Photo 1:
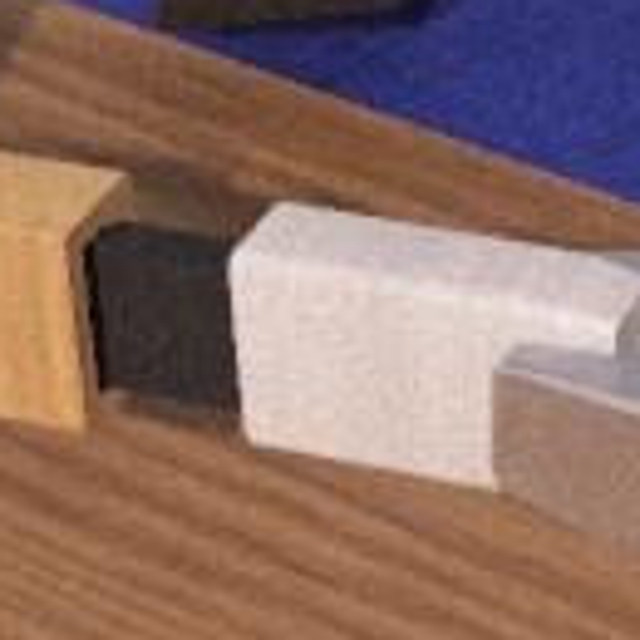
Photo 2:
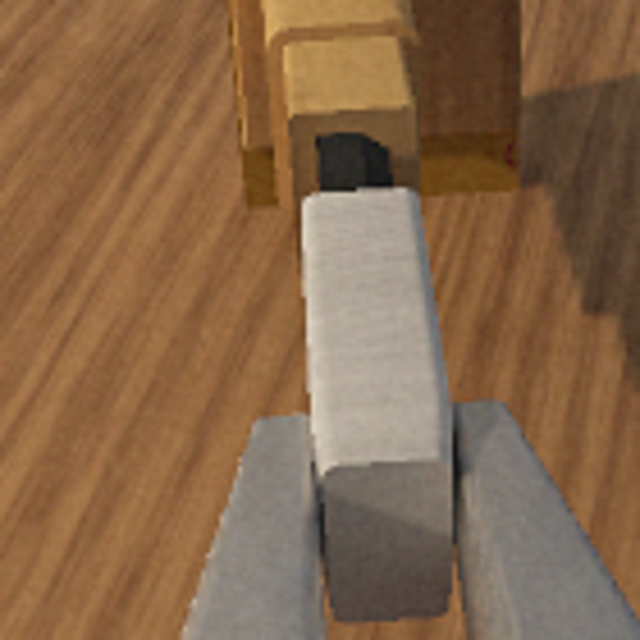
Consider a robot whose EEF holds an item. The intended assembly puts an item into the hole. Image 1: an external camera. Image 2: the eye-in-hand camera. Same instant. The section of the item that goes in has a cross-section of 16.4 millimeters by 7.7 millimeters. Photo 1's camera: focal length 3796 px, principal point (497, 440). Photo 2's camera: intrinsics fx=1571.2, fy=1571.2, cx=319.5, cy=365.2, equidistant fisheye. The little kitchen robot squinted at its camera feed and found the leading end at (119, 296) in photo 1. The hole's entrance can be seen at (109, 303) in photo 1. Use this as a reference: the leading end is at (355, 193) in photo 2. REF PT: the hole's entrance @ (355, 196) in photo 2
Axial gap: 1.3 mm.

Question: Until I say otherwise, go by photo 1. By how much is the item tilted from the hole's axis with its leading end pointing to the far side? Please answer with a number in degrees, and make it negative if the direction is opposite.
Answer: 1
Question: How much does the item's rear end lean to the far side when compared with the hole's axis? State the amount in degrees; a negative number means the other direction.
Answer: -1
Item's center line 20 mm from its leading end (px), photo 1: (305, 330)
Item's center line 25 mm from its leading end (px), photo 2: (369, 333)
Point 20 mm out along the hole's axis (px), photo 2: (369, 304)
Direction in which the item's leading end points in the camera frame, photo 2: [-0.04, -0.64, 0.77]
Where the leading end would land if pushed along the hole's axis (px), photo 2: (354, 187)
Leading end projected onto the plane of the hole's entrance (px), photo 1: (107, 294)
